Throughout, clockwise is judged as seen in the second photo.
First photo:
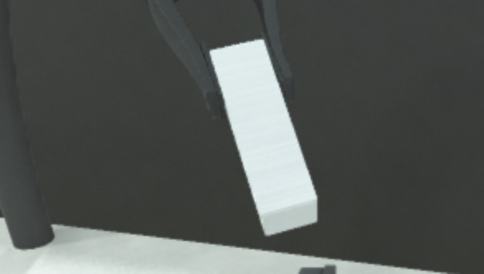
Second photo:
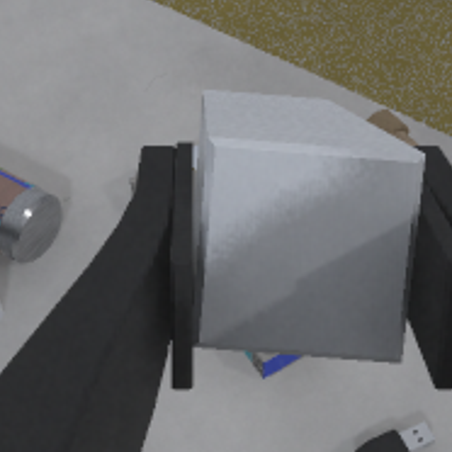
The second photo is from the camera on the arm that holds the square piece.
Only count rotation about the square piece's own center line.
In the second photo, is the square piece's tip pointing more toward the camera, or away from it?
Away

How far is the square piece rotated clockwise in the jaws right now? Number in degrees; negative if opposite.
5
